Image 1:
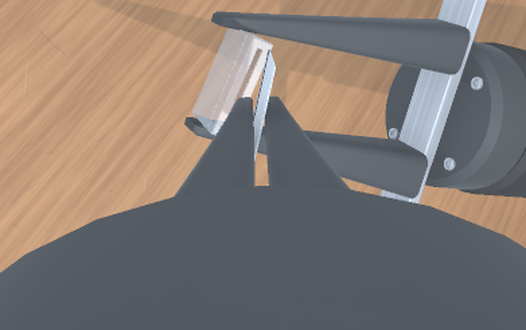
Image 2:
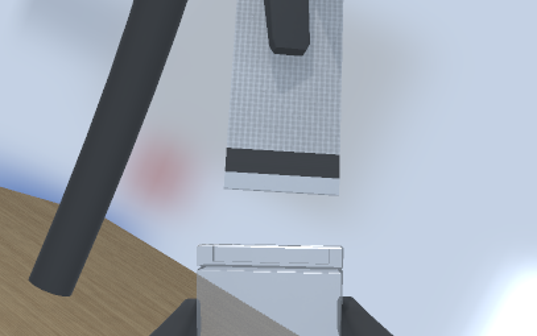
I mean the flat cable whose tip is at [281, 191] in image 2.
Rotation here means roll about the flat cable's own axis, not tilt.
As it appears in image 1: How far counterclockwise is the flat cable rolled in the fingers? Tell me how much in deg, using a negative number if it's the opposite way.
-14.8
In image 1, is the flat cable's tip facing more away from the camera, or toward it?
away
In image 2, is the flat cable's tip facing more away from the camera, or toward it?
toward
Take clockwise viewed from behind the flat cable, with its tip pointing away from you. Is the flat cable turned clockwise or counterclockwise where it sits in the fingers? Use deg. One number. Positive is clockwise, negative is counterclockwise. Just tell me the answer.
14.8
